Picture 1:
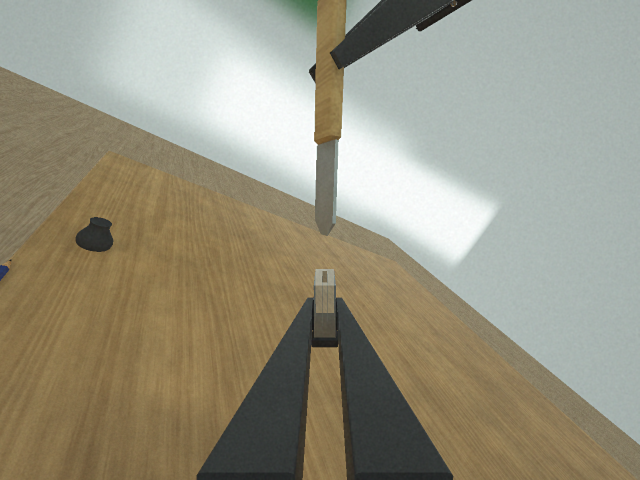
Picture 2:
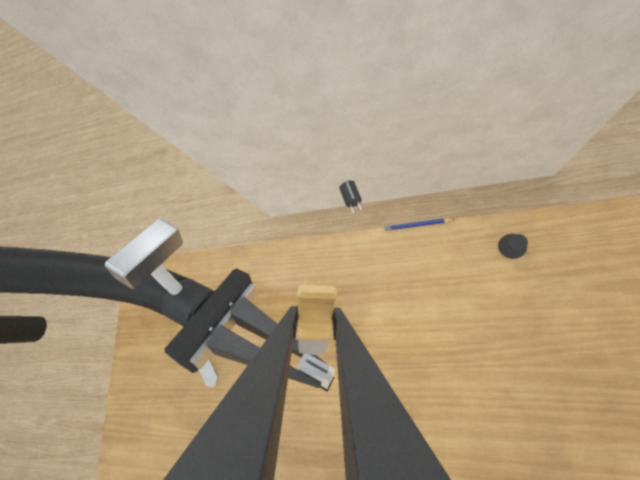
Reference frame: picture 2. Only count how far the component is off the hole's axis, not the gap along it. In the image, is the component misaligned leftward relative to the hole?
Yes
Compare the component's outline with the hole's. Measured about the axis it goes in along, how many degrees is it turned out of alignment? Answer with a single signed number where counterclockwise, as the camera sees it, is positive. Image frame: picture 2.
+27 degrees
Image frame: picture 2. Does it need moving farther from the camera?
No.
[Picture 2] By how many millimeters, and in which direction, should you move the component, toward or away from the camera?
3 mm toward the camera
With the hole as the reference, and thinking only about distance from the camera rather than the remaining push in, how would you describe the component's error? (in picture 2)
Further from the camera than the target
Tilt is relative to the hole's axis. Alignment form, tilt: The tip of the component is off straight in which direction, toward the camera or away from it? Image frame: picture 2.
The tip is off straight by 2° away from the camera.
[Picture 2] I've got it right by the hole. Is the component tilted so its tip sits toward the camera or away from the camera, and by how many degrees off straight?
Tip away from the camera, 2°
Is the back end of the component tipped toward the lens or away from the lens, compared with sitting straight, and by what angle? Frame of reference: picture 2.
Toward the lens, 2°
